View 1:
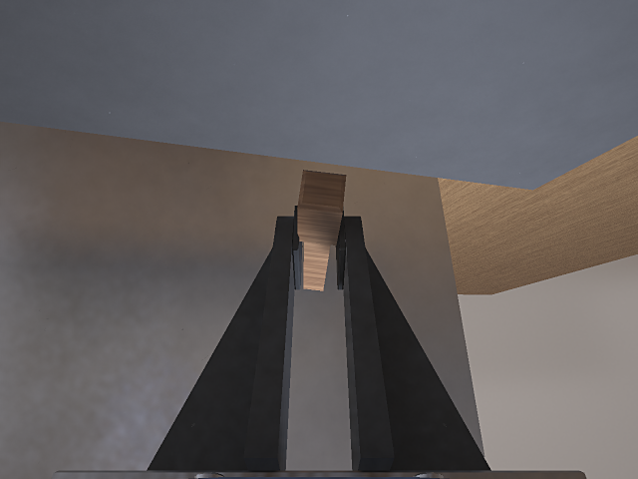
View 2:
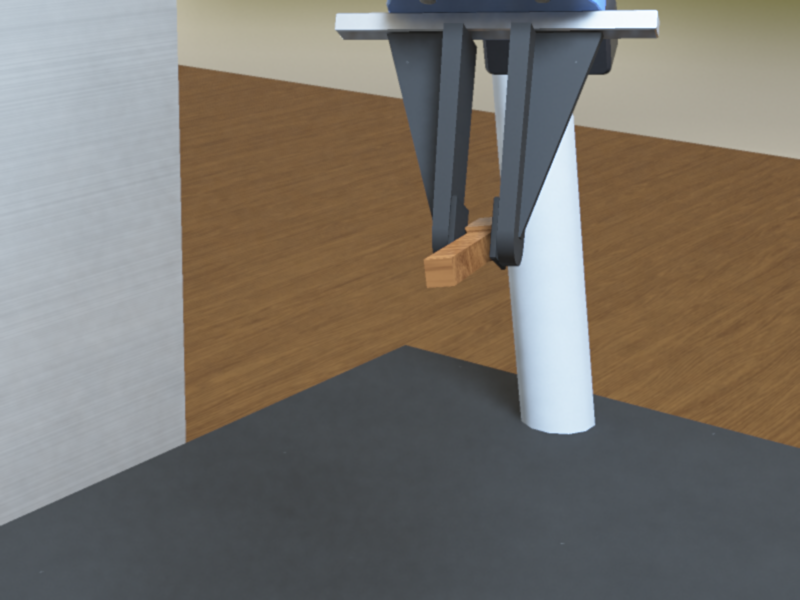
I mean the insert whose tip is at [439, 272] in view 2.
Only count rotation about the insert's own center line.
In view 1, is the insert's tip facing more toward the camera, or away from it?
away
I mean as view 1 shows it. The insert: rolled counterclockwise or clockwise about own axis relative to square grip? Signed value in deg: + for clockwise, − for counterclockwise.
6
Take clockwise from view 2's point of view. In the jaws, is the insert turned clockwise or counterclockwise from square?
counterclockwise
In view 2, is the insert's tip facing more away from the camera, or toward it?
toward
